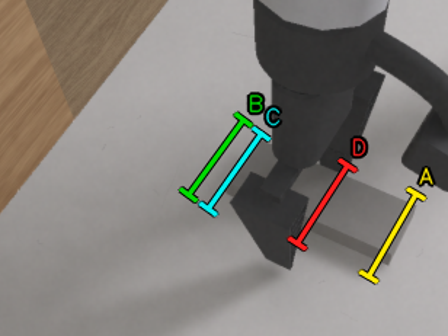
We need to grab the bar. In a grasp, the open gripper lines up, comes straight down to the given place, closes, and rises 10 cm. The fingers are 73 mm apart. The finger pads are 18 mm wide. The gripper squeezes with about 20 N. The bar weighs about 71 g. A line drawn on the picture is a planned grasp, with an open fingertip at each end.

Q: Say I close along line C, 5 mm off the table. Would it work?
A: Yes.
